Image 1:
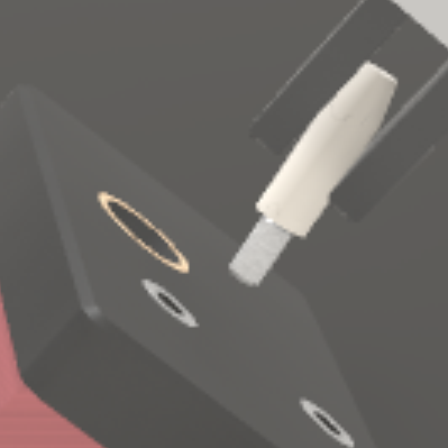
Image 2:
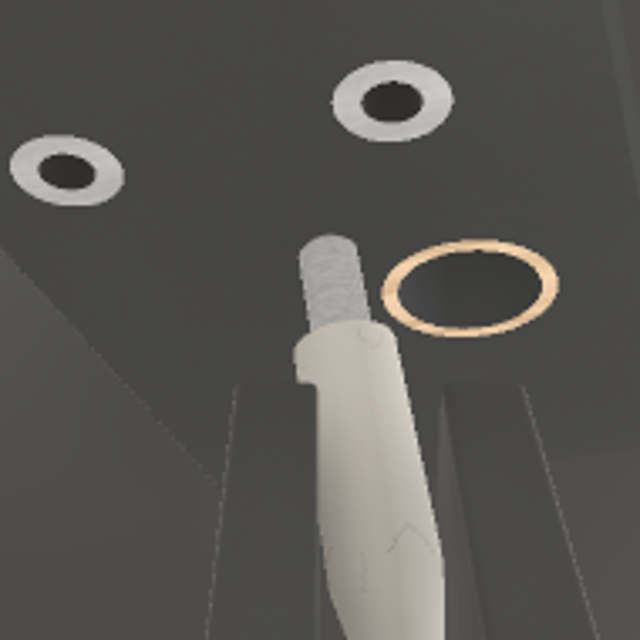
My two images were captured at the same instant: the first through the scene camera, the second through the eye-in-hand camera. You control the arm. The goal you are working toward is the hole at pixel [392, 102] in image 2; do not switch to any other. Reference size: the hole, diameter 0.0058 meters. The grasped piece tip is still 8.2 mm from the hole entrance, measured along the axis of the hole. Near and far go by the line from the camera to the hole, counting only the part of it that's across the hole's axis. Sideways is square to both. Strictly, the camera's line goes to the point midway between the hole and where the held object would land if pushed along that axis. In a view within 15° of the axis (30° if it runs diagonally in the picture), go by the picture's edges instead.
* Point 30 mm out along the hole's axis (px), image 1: (301, 158)
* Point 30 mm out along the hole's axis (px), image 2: (409, 398)
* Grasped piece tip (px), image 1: (241, 278)

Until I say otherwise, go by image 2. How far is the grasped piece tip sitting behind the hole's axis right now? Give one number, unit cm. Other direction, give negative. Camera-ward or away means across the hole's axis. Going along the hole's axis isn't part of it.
1.10

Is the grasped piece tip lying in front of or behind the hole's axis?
Behind
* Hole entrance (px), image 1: (169, 303)
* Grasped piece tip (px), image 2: (326, 246)
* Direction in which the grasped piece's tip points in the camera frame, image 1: [-0.48, 0.79, 0.37]
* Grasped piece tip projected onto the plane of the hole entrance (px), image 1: (206, 317)

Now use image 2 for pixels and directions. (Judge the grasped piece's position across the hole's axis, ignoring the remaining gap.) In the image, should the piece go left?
No

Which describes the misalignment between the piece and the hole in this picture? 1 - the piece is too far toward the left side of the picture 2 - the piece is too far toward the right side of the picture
1
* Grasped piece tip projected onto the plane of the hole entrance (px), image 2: (325, 178)
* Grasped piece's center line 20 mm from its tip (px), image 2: (361, 442)

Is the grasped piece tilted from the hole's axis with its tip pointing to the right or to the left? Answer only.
Left

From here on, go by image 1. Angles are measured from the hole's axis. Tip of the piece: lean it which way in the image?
Left

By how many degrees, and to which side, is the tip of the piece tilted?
8° to the right
